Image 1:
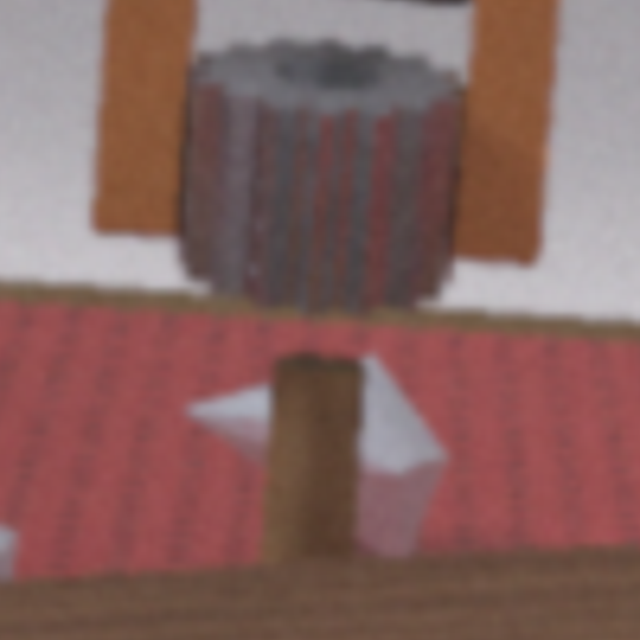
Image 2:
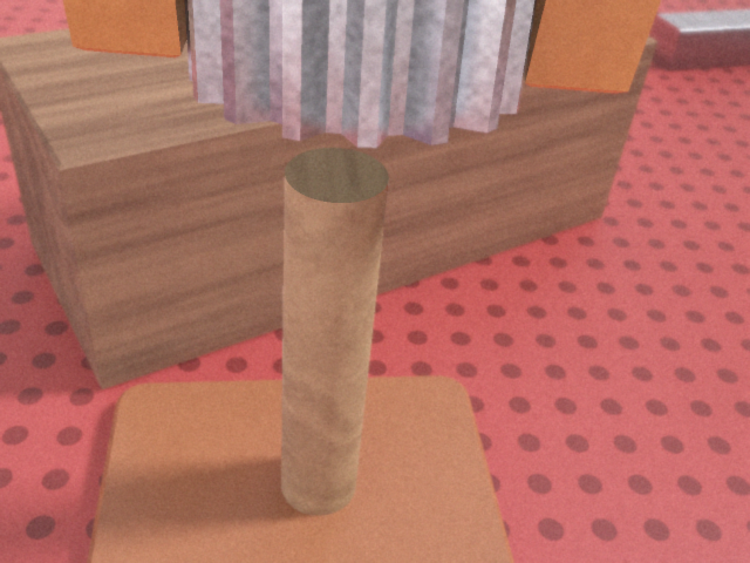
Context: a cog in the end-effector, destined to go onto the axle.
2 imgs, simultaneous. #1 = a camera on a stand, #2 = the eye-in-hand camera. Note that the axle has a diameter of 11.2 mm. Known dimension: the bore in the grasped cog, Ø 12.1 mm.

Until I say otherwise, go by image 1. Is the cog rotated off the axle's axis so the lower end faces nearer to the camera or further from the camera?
Further
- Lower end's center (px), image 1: (313, 273)
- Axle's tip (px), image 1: (319, 362)
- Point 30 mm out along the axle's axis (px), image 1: (336, 107)
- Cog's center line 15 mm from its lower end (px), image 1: (323, 149)
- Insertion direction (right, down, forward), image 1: [-0.06, 0.97, 0.24]
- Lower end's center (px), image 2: (356, 84)
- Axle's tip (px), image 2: (337, 174)
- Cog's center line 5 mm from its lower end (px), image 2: (358, 33)
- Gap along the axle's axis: 1.0 cm
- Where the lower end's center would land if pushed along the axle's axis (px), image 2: (349, 174)
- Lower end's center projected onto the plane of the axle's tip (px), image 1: (308, 361)
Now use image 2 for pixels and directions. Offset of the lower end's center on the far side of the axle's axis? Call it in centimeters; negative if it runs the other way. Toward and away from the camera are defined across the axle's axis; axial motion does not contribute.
0.0
